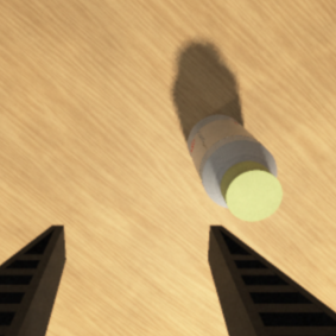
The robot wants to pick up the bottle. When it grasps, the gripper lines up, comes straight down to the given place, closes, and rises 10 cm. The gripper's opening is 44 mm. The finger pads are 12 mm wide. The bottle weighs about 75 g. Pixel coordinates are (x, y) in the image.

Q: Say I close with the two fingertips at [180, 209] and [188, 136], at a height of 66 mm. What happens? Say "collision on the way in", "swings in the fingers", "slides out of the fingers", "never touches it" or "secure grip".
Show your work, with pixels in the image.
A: Way in: clear.
Between the pads: nothing. They close 9 mm to the side of it.
Answer: never touches it
